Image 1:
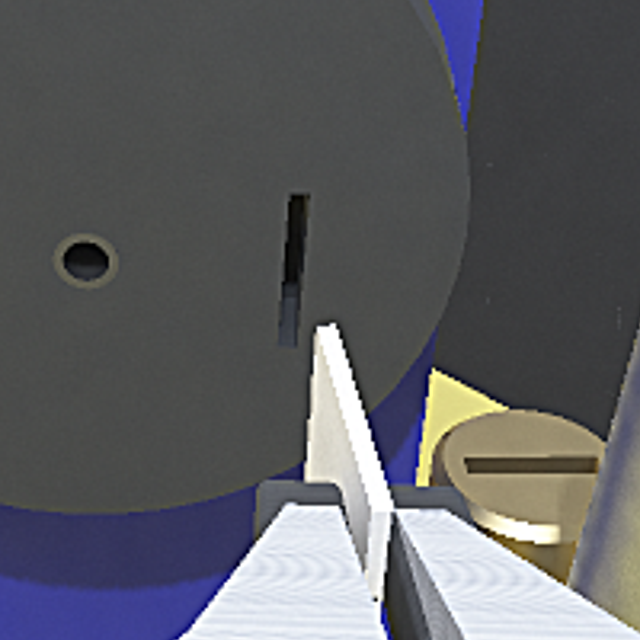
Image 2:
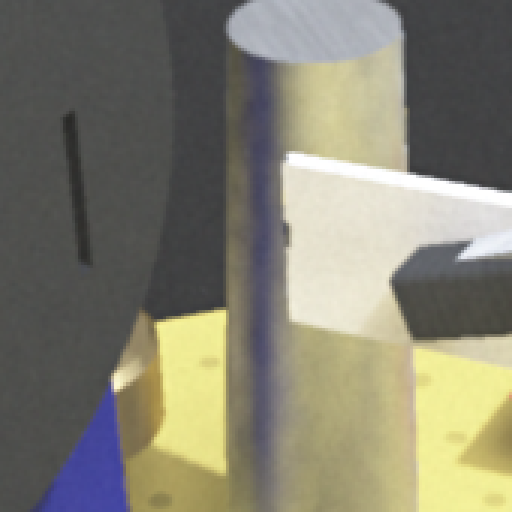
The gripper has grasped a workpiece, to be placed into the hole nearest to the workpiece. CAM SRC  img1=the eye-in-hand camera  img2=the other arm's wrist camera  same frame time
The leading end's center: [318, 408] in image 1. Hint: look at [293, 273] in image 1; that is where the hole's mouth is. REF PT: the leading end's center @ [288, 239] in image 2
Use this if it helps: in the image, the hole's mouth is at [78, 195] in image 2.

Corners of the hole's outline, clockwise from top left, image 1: [289, 193], [310, 194], [296, 348], [277, 347]
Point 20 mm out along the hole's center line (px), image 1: [294, 359]
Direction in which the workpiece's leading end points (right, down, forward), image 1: [-0.15, -0.49, 0.86]
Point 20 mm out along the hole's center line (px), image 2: [200, 235]
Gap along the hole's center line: 31.8 mm
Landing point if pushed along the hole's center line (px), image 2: [89, 176]
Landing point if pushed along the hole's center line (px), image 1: [313, 263]
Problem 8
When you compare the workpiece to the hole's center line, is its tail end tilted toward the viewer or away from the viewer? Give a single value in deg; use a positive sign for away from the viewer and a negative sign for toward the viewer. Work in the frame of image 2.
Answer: 6
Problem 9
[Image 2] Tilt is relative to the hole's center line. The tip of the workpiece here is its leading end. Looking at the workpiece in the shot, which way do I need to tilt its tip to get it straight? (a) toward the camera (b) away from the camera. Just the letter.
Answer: b
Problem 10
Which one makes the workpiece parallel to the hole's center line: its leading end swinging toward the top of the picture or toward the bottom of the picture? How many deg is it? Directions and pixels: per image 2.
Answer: Up, 6 degrees
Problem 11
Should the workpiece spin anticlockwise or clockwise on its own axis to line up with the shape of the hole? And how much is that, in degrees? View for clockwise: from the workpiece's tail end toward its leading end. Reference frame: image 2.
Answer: Clockwise, 1 degree
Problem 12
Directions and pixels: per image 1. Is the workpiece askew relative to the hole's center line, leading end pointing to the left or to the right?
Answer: Left
